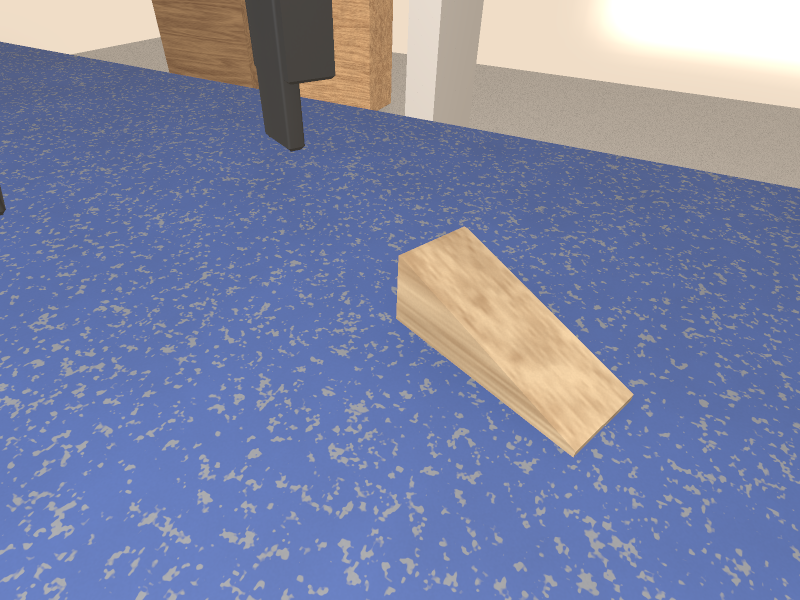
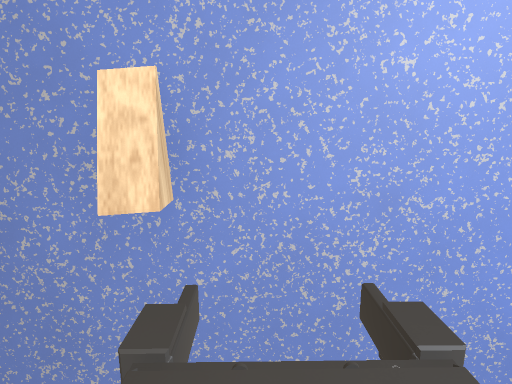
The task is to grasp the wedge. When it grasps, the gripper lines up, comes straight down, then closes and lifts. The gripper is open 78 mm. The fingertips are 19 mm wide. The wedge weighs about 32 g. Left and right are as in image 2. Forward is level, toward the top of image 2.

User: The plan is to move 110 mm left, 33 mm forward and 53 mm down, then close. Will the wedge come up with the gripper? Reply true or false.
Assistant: false

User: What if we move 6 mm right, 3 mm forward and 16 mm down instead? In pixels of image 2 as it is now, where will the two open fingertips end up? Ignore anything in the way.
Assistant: (214, 279) and (360, 278)

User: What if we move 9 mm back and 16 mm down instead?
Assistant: (204, 301) and (348, 299)
